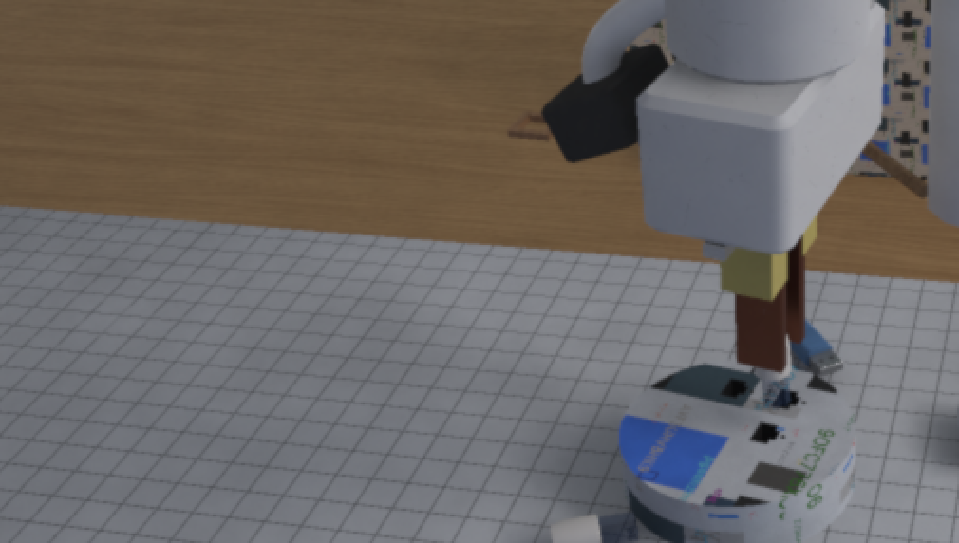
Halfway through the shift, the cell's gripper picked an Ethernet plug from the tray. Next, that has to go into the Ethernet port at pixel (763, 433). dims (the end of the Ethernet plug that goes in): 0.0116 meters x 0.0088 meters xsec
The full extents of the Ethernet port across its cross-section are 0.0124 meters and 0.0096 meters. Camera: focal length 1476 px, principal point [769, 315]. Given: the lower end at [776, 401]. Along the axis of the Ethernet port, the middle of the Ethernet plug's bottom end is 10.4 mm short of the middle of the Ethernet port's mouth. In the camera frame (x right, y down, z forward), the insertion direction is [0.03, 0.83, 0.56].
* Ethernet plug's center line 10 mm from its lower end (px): [774, 381]
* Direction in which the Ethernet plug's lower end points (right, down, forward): [0.08, 0.84, 0.53]
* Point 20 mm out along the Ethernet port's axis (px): [762, 394]
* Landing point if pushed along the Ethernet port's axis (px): [777, 420]
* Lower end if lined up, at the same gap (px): [763, 413]
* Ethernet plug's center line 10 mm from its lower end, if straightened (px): [775, 381]
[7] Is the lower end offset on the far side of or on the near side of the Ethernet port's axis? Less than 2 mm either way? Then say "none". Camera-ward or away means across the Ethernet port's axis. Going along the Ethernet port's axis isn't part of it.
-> Far side
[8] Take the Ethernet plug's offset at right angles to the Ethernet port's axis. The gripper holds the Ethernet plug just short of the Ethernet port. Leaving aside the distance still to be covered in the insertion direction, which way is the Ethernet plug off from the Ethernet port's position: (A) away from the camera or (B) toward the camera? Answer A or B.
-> A
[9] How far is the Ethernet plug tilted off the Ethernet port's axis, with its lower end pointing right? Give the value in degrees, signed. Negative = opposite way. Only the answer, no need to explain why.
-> 2.5
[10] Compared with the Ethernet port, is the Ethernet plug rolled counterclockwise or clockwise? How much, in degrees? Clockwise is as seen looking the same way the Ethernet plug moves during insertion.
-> 0.0 deg
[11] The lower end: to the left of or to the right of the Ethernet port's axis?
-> Right
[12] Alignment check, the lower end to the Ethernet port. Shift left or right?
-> Left
